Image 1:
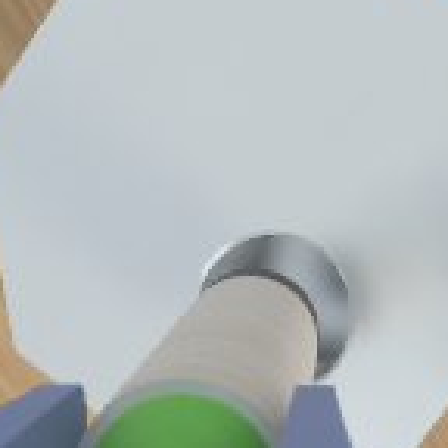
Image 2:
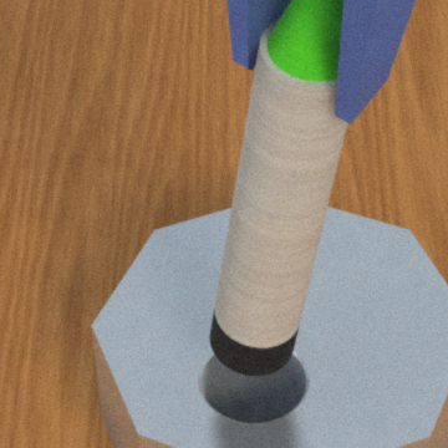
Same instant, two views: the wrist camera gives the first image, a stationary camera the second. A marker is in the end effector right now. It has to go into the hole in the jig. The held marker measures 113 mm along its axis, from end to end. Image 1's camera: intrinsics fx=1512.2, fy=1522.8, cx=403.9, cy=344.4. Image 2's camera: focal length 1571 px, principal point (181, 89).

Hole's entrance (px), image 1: (273, 314)
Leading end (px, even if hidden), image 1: (254, 332)
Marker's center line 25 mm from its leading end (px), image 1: (241, 361)
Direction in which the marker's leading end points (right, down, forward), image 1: [-0.03, -0.15, 0.99]
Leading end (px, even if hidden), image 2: (251, 343)
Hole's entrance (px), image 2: (253, 378)
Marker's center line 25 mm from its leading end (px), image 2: (265, 272)
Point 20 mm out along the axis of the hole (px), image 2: (252, 318)
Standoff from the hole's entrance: 13 mm
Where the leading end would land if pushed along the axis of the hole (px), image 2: (252, 381)
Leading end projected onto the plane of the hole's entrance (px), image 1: (274, 320)
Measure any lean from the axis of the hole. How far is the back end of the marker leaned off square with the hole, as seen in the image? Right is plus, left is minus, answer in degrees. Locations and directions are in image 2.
8°
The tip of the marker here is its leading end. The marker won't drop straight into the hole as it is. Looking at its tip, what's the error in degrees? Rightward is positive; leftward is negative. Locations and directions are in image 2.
-8°
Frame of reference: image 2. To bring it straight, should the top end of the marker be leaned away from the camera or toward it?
Lean it 6 degrees away from the camera.
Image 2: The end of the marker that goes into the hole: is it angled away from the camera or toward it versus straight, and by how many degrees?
Away from the camera, 6°
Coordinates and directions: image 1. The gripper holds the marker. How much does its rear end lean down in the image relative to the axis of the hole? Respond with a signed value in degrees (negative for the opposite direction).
0
